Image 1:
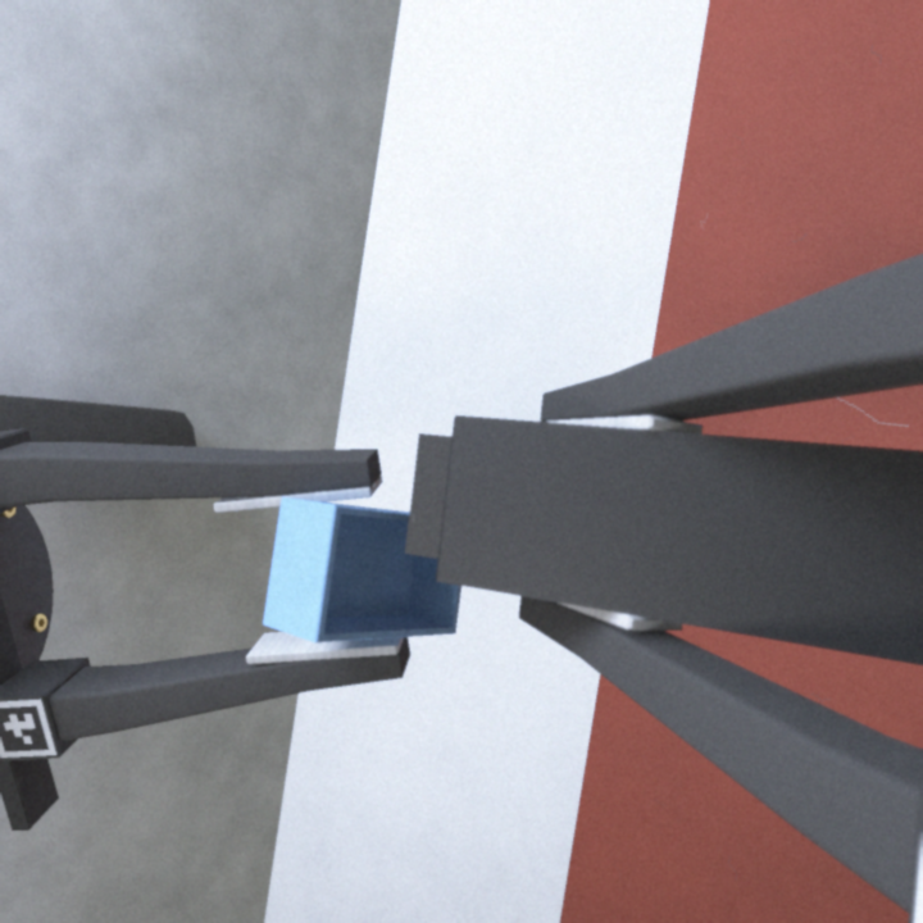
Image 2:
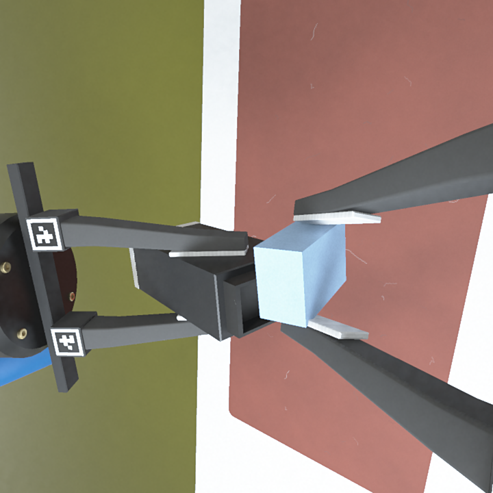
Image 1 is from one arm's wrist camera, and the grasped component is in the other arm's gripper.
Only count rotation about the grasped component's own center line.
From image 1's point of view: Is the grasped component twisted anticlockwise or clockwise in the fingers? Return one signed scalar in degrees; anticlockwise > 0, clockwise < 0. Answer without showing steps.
-22
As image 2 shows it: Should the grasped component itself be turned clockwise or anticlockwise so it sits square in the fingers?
Clockwise
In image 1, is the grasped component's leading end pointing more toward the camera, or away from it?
Toward
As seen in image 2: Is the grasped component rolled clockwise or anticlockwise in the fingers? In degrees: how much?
22° anticlockwise
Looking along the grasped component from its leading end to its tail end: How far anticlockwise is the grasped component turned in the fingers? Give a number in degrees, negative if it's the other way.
-22
